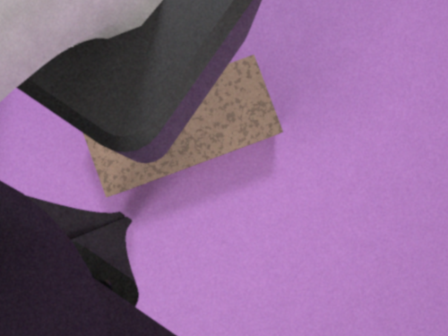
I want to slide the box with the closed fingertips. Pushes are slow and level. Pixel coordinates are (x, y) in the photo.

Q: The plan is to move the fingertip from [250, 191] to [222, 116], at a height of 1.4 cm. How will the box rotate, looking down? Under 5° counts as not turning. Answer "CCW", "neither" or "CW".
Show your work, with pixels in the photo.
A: In the photo, it goes mostly up.
The center of mass is at [182, 127].
The push's line passes right of the center of mass.
Pushing up, right of the center of mass, turns it counterclockwise.
Answer: CCW
